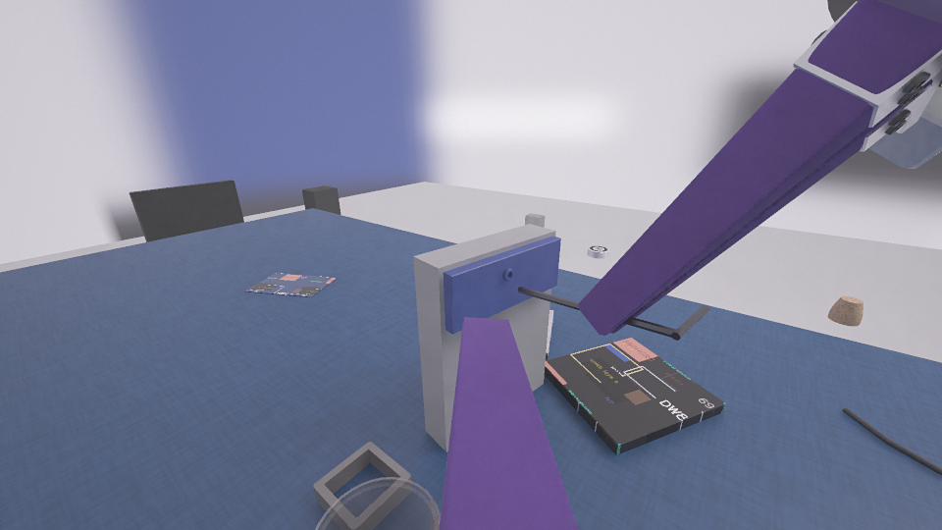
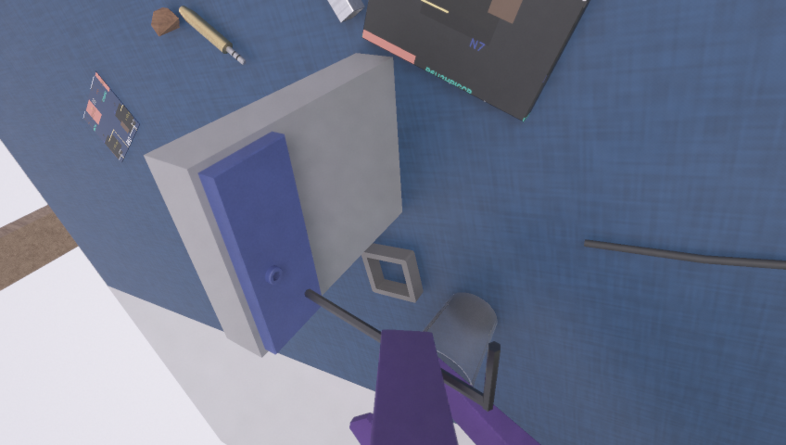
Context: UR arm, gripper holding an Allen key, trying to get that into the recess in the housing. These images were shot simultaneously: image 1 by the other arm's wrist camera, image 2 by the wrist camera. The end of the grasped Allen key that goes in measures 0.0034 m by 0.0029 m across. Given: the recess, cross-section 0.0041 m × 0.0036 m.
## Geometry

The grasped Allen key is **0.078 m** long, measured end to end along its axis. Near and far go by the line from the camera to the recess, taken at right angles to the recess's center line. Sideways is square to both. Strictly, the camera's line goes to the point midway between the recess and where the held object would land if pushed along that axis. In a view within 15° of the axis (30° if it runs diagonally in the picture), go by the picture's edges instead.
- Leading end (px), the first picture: (519, 289)
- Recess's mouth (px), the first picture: (510, 275)
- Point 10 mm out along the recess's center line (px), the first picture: (524, 280)
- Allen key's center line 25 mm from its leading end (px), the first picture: (559, 300)
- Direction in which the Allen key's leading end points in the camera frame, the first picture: [-0.65, -0.16, 0.74]
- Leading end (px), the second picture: (307, 292)
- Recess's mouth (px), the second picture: (276, 276)
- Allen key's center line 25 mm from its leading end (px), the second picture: (355, 322)
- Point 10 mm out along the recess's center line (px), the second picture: (296, 284)
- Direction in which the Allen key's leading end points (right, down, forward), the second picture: [-0.79, -0.33, 0.52]
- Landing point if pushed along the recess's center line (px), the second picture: (284, 282)
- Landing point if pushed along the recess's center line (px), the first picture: (502, 282)
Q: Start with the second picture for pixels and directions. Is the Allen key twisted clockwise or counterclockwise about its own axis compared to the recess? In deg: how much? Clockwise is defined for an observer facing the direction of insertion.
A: Hard to tell from this view: somewhere between 11° clockwise and 29° counterclockwise. A closer look or another angle would help.
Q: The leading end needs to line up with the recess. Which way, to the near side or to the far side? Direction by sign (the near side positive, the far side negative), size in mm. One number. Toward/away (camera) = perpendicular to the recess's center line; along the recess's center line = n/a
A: +5.9
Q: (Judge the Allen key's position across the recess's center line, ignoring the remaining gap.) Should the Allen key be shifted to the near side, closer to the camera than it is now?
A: Yes
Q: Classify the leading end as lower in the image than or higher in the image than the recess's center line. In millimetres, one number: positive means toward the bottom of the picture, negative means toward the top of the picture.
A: +1.0
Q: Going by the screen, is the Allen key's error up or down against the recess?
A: The error is down on the screen.
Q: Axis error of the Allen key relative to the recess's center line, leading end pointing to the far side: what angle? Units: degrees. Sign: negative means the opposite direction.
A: +4
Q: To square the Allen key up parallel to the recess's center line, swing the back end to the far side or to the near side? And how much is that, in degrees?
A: 4° to the far side
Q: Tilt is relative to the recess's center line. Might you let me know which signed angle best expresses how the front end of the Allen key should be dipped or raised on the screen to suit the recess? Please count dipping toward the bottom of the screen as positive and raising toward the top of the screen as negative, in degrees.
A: +6°
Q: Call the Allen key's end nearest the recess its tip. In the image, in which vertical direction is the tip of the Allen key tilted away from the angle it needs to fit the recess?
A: Up
